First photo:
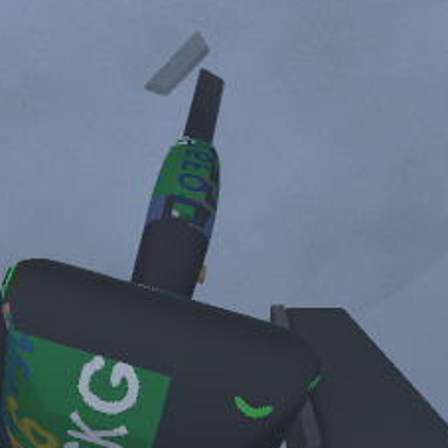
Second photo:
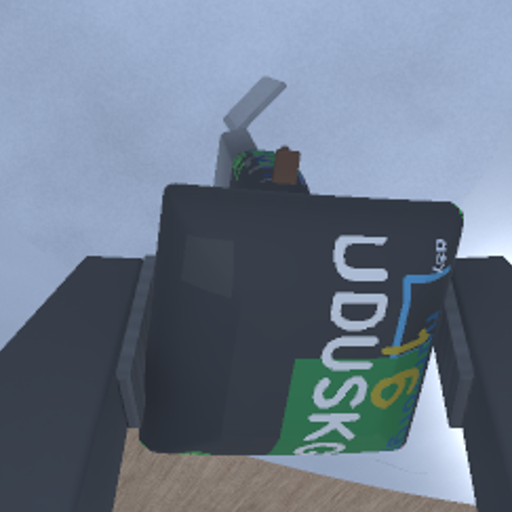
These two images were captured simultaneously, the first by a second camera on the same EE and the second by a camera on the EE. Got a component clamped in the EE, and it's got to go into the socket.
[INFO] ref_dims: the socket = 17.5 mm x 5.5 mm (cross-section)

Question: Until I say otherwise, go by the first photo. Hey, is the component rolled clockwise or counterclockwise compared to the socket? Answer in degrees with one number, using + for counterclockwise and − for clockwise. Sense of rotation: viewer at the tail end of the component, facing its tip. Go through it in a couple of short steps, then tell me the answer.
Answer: Across its tip, its midline runs from [192, 101] to [216, 108]
Matched to the socket, that would run from [195, 97] to [213, 112]
So it's rolled about 30° counterclockwise
Answer: 30
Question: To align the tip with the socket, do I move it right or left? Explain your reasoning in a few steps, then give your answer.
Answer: Tip at [204, 105], socket at [178, 67]
Gap along the axis ≈ 23.0 mm
Pushed straight in, it lands at [195, 61]
Its miss has a component of 17.1 px right
Scale that way ≈ 4.6 px/mm
Offset = 17.1 / 4.6 = 3.7 mm
Answer: Left
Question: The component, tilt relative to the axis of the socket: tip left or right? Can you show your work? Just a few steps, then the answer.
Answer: Tip at [204, 105]
50 mm back along its center line: [151, 331]
If it were straight, that would be at [240, 273]
The difference has a component of 99.4 px left
At about 7.84 px/mm, that's 99.4 / 7.84 = 12.7 mm
Its tail end leans asin(12.7 / 50) = 15° that way, so its tip points right
Answer: Right
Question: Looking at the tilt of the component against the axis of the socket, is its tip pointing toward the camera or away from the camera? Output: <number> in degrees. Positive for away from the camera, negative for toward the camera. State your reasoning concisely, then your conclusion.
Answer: Tip at [204, 105]
50 mm back along its center line: [151, 331]
If it were straight, that would be at [240, 273]
The difference has a component of 56.4 px away from the camera
At about 6.35 px/mm, that's 56.4 / 6.35 = 8.9 mm
Its tail end leans asin(8.9 / 50) = 10° that way, so its tip points toward the camera
Answer: -10
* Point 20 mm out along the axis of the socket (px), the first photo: [184, 105]
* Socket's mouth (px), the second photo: [252, 105]
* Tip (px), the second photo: [228, 167]
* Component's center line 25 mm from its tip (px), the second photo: [249, 219]
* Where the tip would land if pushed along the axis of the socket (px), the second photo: [236, 110]
